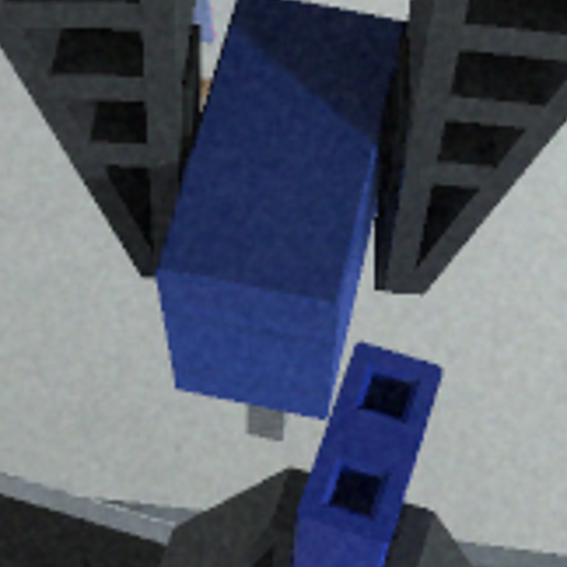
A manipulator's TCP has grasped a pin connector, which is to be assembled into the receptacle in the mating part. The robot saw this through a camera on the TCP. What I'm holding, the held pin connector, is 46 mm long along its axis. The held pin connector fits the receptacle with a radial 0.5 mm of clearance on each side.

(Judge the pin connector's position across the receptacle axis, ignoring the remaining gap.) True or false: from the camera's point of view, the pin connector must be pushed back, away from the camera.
False
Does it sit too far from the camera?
Yes.
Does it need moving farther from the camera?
No.
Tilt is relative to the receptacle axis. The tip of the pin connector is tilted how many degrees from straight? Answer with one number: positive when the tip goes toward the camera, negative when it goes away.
-6°
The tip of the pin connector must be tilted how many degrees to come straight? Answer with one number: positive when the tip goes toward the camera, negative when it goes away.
+6°
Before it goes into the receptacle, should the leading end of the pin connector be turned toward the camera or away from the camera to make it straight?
toward
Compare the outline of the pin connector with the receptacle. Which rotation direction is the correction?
Clockwise
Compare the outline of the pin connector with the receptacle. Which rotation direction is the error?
Counterclockwise
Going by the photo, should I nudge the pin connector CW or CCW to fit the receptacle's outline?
Nudge it 5° CW.
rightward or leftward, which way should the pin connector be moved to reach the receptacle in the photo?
rightward
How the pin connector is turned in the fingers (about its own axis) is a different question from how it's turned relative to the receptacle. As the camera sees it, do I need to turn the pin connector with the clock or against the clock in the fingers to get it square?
against
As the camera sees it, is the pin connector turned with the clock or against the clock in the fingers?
with
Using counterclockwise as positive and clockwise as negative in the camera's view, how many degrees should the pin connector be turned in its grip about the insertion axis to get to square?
+10°
